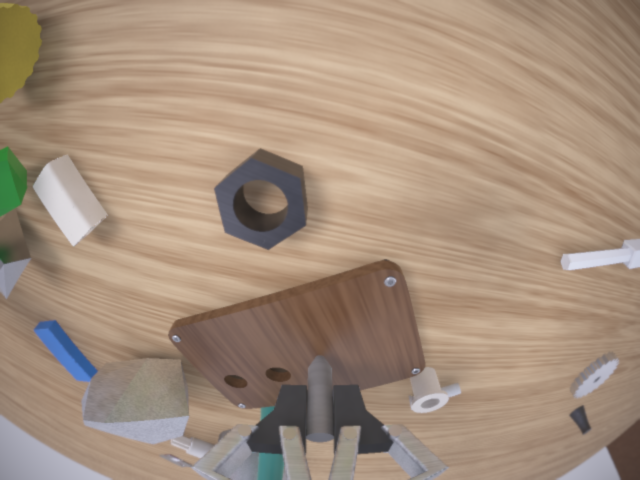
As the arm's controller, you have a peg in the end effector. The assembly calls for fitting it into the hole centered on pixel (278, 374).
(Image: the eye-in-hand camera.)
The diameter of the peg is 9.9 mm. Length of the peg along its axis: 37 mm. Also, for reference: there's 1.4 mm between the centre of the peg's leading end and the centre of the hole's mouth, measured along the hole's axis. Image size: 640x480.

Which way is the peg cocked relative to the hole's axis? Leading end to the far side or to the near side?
Near side

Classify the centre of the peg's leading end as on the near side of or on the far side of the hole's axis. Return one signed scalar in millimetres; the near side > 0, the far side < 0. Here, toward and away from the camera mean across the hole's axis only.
17.1

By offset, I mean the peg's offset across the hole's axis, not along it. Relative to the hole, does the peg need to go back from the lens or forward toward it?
Back from the lens, 17.1 mm.

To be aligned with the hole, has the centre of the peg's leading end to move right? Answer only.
No

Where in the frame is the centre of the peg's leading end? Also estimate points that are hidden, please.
(319, 358)

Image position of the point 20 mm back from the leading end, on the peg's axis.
(319, 398)

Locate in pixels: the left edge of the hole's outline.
(265, 373)

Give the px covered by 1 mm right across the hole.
2.1

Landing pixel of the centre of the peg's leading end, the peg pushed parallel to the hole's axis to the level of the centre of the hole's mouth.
(320, 355)
